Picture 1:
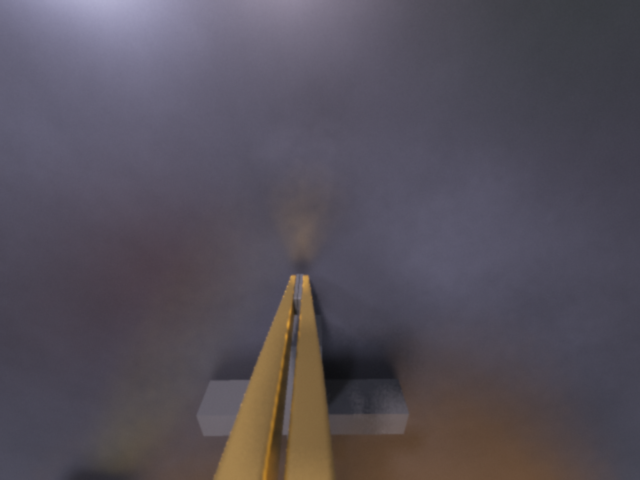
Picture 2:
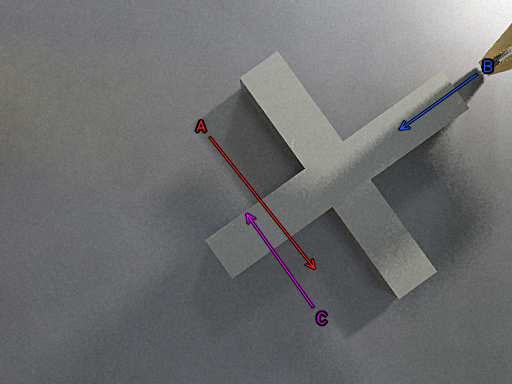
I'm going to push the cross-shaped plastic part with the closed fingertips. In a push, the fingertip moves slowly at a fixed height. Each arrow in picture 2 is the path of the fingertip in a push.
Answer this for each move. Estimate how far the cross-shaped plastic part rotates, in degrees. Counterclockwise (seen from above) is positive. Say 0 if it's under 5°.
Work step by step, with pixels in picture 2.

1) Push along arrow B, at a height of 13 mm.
Center of mass: (334, 175)
Path: (476, 74) to (400, 129)
The line of the push goes through the center of mass.
That leaves almost no lever to turn it.
Answer: 0
